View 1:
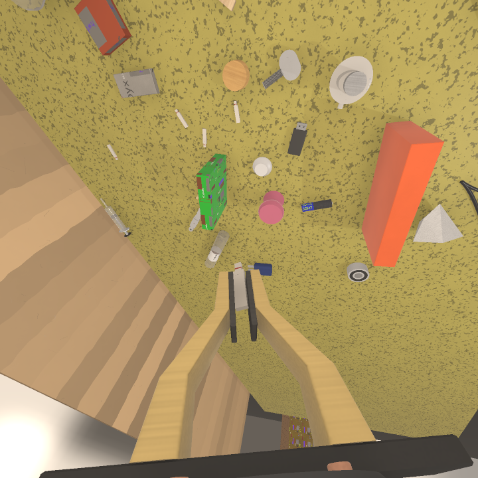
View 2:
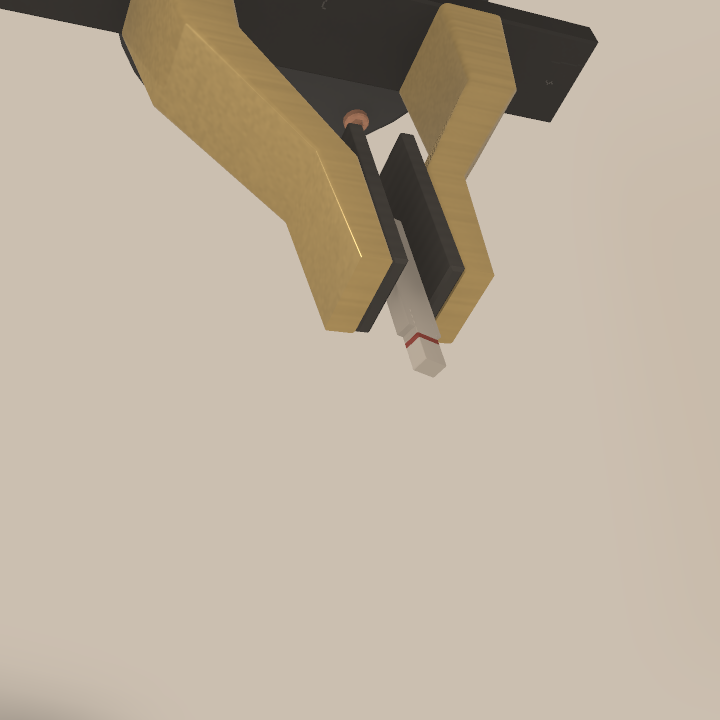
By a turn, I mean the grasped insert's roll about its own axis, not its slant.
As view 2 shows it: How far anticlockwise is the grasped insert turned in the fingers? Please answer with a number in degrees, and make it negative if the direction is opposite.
-18
